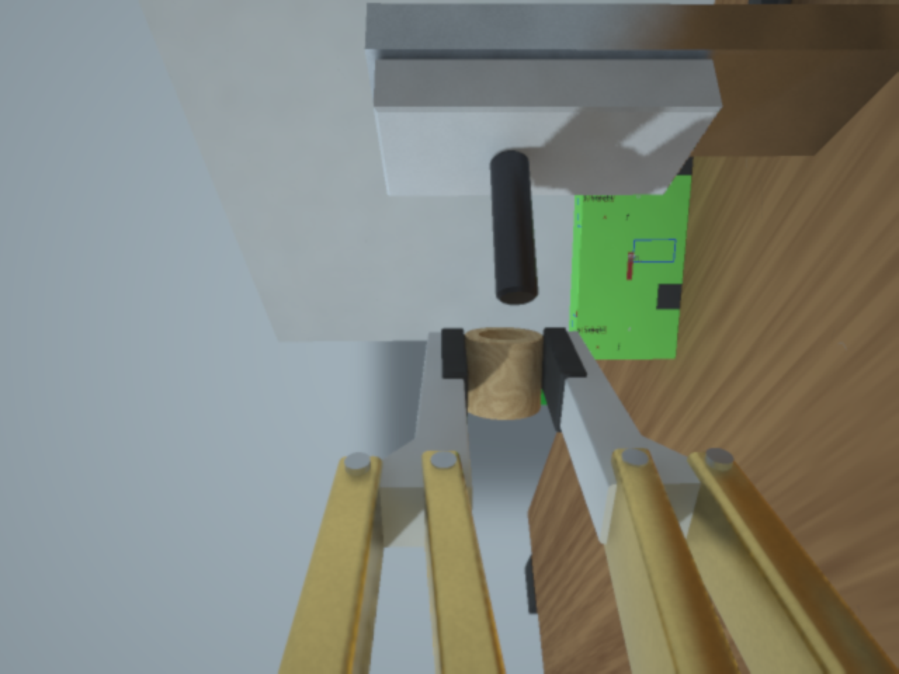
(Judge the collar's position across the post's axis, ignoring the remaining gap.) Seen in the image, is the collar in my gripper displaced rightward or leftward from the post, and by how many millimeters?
Leftward, 4 mm

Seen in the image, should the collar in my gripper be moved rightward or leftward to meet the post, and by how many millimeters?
Rightward, 4 mm

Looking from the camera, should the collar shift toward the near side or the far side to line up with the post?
Near side

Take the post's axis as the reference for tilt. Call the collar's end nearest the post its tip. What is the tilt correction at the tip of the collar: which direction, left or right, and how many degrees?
Left, 5°

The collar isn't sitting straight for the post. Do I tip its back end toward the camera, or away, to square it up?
Toward
